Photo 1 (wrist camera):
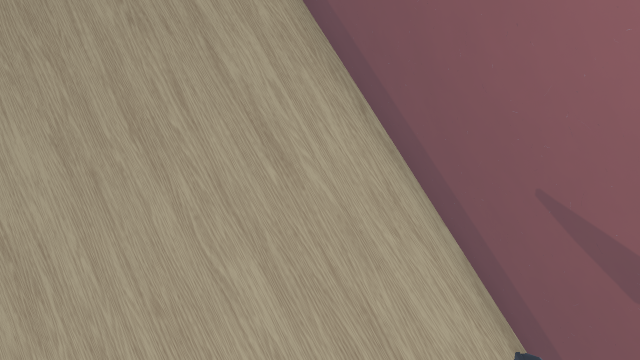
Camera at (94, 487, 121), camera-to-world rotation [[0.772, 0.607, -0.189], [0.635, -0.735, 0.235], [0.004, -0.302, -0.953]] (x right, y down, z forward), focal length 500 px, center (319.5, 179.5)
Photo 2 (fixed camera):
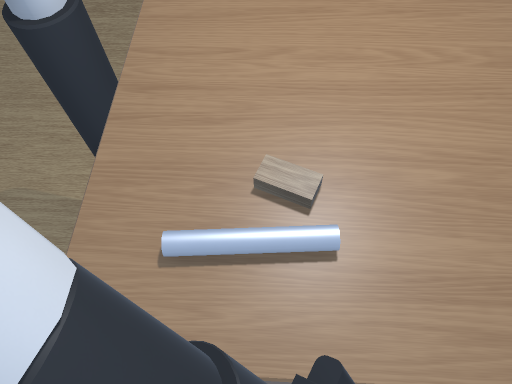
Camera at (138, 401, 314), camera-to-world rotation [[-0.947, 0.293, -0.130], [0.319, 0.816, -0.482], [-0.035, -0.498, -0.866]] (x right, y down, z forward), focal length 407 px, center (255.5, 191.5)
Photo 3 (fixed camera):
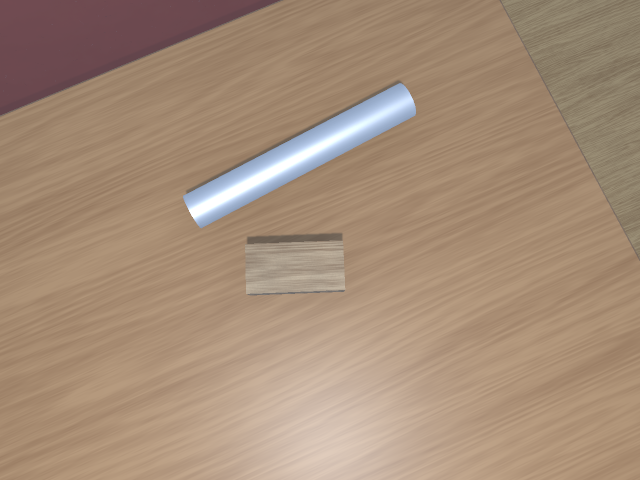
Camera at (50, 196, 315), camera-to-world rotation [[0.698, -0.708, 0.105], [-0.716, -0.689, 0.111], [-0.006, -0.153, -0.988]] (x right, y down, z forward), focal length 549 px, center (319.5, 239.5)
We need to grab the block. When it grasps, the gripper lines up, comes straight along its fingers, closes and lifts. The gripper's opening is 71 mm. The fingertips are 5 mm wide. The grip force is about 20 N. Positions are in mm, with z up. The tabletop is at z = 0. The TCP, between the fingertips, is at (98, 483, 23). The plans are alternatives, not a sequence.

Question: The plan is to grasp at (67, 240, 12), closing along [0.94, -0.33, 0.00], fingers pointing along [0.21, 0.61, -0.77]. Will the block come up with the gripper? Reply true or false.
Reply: false

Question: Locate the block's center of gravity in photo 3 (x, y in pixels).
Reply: (295, 268)

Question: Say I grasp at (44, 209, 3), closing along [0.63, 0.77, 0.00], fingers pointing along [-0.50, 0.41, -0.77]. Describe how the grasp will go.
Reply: A finger hits the block on the way in.

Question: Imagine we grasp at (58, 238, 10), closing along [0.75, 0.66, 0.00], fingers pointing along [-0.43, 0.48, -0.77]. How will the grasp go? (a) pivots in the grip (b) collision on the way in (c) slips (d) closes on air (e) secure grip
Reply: e

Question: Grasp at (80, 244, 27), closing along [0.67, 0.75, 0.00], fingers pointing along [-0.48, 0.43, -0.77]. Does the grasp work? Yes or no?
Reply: No
